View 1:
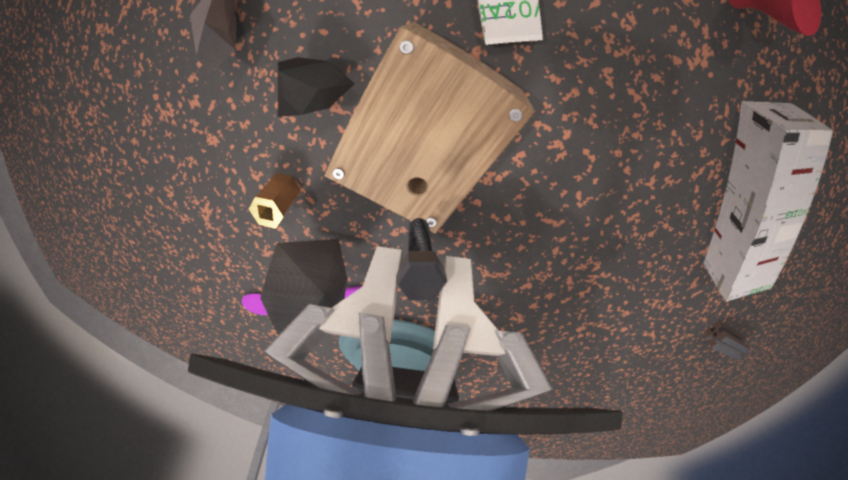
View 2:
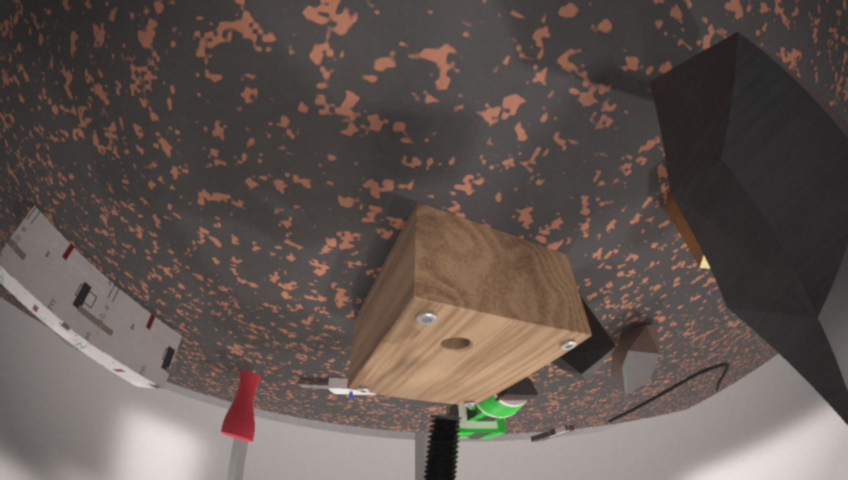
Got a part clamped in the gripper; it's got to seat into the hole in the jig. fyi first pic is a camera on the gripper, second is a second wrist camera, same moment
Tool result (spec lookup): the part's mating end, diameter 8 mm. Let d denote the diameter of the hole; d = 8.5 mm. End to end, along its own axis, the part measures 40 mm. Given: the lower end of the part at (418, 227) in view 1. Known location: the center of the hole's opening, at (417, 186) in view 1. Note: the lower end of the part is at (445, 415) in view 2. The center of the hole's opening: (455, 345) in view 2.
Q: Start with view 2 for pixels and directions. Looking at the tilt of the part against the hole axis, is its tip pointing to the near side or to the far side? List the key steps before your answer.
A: If it were straight, the part would be seen about 76° from end-on
It's seen about 92° from end-on
Its rear end leans 92 - 76 = 16° to the far side, so its tip points to the near side
Answer: near side
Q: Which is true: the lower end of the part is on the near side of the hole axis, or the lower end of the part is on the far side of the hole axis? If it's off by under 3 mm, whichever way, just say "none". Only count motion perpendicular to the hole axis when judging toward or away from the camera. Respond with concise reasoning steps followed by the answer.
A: View 2: tip at (445, 415), hole at (455, 345)
View 1: tip at (418, 227), hole at (417, 186)
Let g be the gap along the axis, d the offset away from view 2's camera, and s the offset to the right in view 2
s ≈ -3.2 mm
In view 2 it looks 17.3 mm out along the axis: 0.9 g + 0.44 d + 0.01 s = 17.3
In view 1 it looks 14.8 mm out along the axis: 0.53 g - 0.84 d + 0.14 s = 14.8
Solving: g = 21.5 mm, d = -4.6 mm
Answer: near side
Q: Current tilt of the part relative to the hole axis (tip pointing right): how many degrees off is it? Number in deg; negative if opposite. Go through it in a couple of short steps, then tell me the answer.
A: Tip at (445, 415)
10 mm back along its center line: (442, 455)
If it were straight, that would be at (446, 455)
The difference has a component of 5.2 px left
At about 4.31 px/mm, that's 5.2 / 4.31 = 1.2 mm
Its rear end leans asin(1.2 / 10) = 7° that way, so its tip points right
Answer: 7
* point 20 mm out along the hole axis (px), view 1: (411, 214)
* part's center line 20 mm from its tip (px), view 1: (420, 250)
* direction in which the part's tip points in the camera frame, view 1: [-0.06, -0.44, 0.90]
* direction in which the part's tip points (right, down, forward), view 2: [0.09, -0.88, 0.46]
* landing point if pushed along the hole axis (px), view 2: (443, 338)
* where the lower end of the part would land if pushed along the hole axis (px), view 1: (424, 196)
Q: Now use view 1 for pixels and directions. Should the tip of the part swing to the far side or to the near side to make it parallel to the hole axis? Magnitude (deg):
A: near side, 16°
